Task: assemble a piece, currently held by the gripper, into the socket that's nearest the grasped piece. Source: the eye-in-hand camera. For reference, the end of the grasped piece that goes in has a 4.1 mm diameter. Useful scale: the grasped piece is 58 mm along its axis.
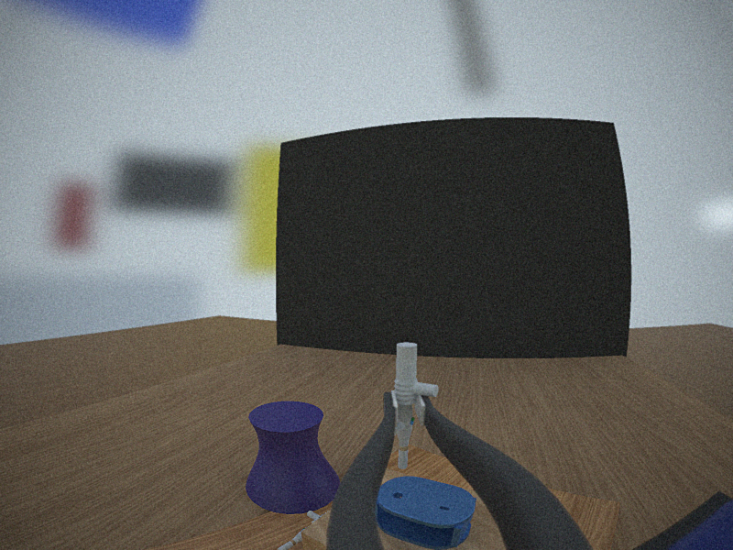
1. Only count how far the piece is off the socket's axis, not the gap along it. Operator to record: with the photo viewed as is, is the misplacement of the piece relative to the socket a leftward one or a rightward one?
Rightward

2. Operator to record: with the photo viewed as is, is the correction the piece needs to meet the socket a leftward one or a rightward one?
Leftward

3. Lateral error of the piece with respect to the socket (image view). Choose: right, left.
Right
